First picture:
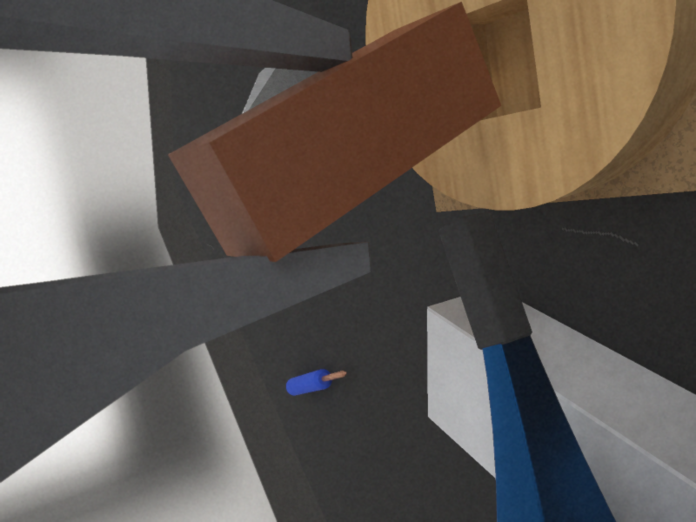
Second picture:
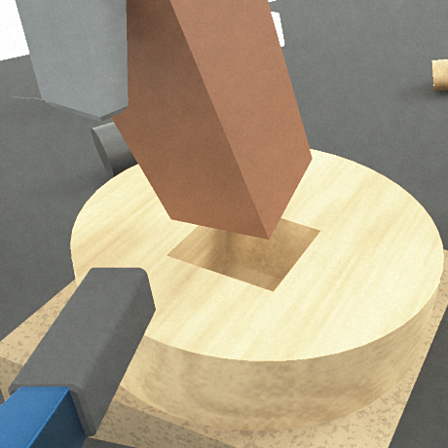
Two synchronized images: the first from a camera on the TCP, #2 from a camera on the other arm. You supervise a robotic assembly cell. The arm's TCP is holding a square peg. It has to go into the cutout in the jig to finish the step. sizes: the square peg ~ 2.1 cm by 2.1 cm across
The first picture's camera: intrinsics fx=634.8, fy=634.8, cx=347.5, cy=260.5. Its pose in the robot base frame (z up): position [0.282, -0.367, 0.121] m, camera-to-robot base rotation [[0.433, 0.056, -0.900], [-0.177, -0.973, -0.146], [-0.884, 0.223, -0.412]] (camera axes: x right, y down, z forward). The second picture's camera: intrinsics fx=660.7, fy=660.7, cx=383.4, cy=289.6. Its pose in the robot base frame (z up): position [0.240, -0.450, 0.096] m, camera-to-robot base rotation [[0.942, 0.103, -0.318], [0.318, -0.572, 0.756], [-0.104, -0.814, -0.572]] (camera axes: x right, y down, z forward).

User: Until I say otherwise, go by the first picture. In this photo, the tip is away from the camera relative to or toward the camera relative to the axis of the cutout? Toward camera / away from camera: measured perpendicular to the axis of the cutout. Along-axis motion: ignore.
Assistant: away

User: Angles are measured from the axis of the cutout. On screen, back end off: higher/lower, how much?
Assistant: Lower, 21°

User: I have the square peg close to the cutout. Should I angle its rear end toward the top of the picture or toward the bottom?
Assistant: Top

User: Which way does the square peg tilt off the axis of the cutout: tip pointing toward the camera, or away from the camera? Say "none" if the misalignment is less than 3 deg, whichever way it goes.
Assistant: toward
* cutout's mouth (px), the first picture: (487, 63)
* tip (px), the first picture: (445, 66)
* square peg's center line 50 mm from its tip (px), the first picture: (252, 185)
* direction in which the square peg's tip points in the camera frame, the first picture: [0.73, -0.54, 0.42]
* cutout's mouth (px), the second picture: (247, 242)
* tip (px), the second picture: (243, 188)
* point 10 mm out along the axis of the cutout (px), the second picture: (248, 201)
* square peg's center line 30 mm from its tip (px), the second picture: (187, 56)
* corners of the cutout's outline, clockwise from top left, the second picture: (166, 255), (225, 200), (320, 230), (273, 291)
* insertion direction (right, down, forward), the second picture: [-0.14, 0.76, 0.63]
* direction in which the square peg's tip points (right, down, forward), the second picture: [0.12, 0.56, 0.82]
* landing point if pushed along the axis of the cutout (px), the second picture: (242, 240)
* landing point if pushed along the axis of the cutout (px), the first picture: (482, 64)

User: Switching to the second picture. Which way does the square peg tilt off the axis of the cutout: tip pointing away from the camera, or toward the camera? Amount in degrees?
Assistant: away, 14 deg
